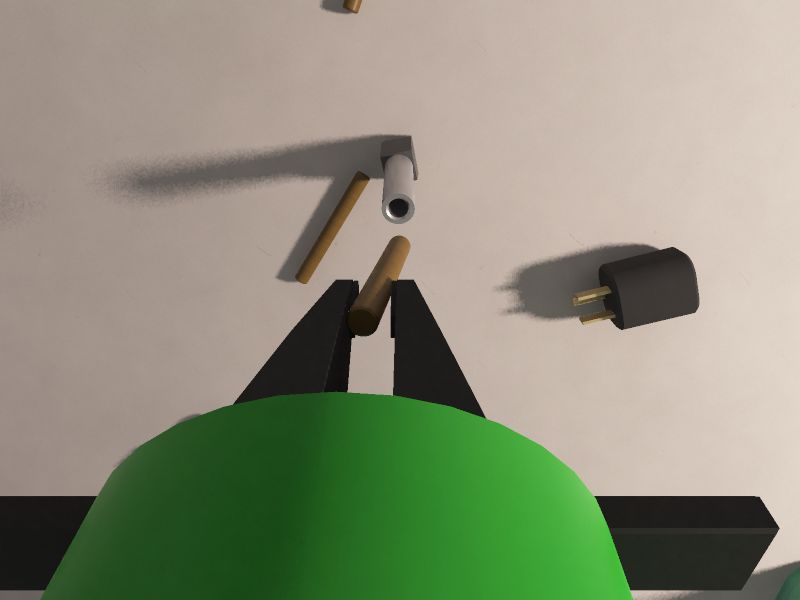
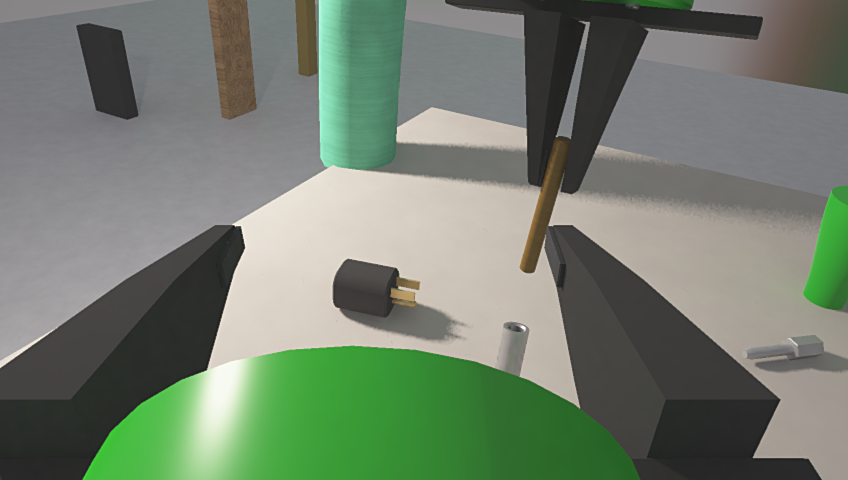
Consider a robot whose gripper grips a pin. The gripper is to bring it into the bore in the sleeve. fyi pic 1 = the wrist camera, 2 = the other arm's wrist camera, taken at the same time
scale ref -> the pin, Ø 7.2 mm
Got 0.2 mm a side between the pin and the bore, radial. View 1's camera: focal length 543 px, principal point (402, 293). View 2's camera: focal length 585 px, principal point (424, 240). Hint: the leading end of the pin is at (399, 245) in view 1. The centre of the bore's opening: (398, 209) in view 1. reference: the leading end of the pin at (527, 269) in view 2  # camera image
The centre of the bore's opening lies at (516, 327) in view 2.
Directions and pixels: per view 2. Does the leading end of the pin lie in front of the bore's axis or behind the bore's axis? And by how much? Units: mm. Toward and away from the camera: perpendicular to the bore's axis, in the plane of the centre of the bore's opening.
Behind, 0.1 mm
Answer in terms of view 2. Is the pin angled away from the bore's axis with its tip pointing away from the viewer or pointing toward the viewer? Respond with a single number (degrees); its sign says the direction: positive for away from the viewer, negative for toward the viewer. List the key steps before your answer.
If it were straight, the pin would be seen about 72° from end-on
It's seen about 57° from end-on
Its rear end leans 72 - 57 = 15° toward the viewer, so its tip points away from the viewer
So: +15
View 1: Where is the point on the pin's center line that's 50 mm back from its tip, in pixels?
(372, 300)
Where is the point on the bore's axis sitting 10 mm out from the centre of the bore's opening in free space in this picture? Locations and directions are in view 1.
(398, 220)
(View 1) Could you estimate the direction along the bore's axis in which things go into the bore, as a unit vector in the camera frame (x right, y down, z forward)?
[0.00, -0.55, 0.84]
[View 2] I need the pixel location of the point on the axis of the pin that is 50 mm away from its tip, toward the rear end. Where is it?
(555, 170)
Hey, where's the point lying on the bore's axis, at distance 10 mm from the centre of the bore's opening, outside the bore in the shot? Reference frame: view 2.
(520, 308)
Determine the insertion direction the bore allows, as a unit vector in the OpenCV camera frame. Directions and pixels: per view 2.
[-0.14, 0.94, 0.30]
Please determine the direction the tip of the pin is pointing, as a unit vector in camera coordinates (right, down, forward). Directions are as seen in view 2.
[-0.14, 0.84, 0.53]
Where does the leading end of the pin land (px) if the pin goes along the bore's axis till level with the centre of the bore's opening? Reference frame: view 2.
(515, 327)
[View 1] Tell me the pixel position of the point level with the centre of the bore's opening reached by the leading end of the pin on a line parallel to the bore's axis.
(400, 208)
